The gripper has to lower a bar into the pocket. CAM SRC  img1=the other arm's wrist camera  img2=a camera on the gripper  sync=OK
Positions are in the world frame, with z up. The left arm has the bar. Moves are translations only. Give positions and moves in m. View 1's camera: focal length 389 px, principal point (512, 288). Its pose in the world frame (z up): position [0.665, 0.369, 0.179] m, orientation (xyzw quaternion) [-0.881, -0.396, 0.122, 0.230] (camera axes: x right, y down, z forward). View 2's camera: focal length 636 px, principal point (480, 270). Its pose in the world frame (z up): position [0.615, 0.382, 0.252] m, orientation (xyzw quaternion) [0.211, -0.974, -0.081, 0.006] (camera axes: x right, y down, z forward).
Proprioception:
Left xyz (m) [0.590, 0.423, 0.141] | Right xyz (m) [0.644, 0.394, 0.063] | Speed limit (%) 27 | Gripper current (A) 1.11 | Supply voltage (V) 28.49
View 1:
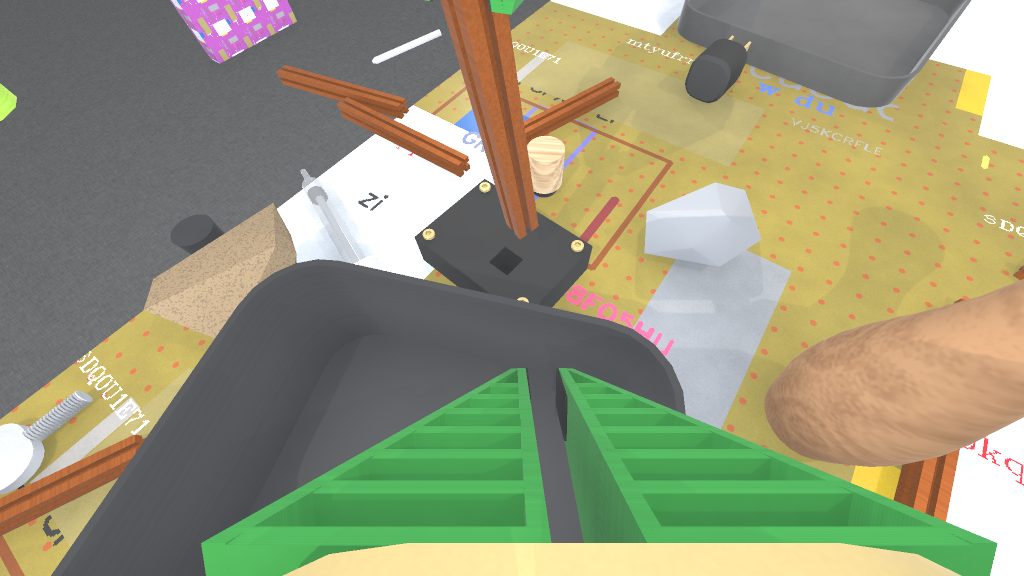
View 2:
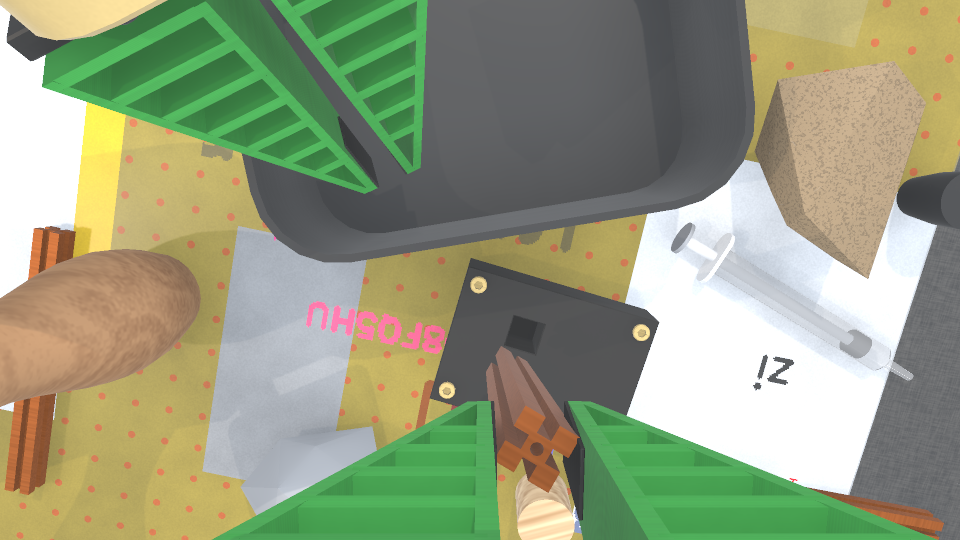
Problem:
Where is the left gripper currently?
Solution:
[0.590, 0.423, 0.141]
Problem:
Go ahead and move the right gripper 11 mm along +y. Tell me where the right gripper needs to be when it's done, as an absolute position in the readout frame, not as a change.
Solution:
[0.644, 0.405, 0.063]
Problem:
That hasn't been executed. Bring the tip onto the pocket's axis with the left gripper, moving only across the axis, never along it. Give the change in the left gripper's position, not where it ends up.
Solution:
[-0.005, -0.006, 0.000]
